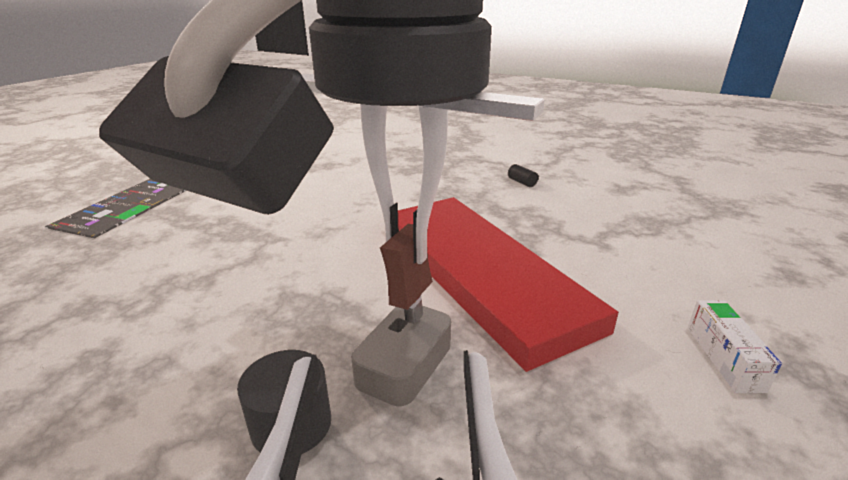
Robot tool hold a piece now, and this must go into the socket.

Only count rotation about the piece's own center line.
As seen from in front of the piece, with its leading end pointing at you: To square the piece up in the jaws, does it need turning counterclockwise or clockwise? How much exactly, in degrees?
0 degrees
